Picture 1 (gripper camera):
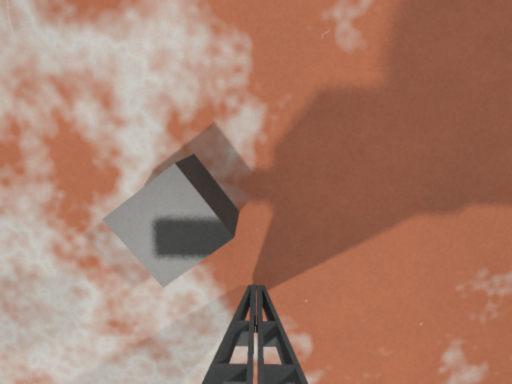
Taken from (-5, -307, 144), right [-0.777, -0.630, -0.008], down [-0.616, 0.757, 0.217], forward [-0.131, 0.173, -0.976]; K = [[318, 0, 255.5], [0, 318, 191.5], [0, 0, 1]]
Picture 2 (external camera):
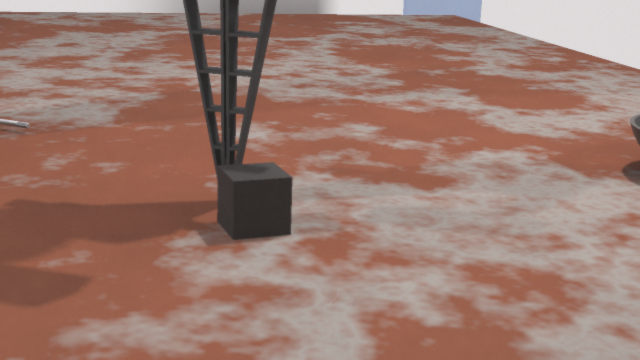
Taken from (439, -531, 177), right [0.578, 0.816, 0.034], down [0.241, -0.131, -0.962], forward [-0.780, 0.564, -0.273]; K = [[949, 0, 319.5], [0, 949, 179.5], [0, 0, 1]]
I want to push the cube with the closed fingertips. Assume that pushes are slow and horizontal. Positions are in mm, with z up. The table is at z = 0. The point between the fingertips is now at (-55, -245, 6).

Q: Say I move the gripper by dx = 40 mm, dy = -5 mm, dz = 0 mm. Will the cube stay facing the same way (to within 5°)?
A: No

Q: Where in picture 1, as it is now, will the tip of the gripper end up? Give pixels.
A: (194, 234)

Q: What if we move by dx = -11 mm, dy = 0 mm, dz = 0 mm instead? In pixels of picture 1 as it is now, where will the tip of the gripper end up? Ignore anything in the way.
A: (274, 305)
